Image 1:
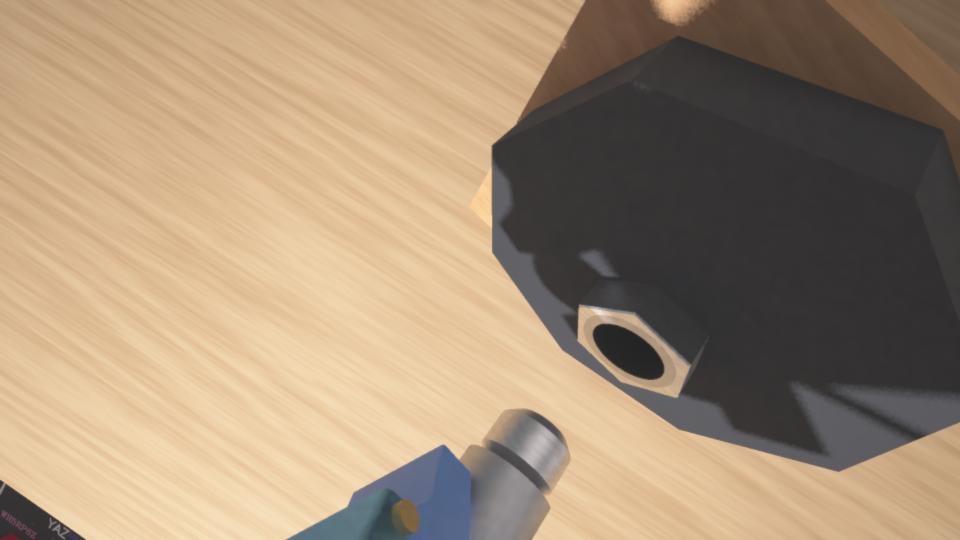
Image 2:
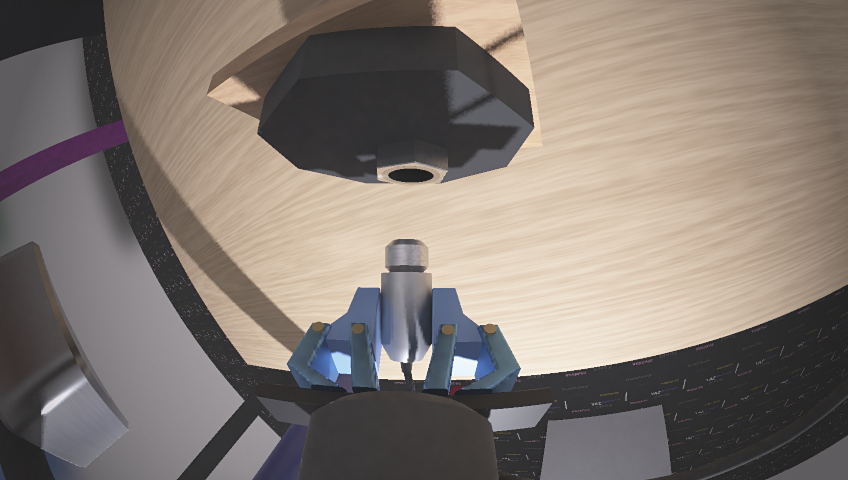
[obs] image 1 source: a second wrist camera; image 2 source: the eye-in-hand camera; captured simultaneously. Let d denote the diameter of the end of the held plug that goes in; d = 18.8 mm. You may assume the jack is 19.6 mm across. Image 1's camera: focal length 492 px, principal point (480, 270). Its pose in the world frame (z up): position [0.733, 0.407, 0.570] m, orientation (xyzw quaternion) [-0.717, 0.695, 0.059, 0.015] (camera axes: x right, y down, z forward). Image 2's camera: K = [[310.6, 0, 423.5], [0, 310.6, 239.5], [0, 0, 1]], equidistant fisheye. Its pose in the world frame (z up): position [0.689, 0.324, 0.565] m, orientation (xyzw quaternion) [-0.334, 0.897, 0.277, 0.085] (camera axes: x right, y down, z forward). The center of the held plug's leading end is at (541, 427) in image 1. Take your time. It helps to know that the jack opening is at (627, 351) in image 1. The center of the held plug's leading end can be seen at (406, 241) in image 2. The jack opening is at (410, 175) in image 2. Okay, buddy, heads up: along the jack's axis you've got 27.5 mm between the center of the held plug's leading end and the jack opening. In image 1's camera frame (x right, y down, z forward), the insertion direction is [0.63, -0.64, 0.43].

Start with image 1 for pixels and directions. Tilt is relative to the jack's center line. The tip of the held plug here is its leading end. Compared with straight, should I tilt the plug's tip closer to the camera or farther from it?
Closer to the camera.
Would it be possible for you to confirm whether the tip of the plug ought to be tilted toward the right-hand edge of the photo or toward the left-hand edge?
It ought to be tilted toward the right-hand edge.
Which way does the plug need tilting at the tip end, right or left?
Right
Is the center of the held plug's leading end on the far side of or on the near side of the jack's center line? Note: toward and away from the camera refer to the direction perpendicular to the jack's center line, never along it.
far side
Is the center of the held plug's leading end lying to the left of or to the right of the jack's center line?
left
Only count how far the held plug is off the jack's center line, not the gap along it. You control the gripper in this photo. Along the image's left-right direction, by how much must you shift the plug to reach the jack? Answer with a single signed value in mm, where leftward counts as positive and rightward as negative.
-6 mm
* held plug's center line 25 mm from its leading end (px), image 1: (478, 521)
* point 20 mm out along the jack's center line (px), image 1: (583, 413)
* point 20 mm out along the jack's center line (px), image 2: (410, 221)
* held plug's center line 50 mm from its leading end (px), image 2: (406, 356)
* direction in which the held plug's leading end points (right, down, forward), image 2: [0.00, -0.99, 0.17]
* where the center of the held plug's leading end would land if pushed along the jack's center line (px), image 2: (407, 180)
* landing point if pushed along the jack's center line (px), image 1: (603, 344)
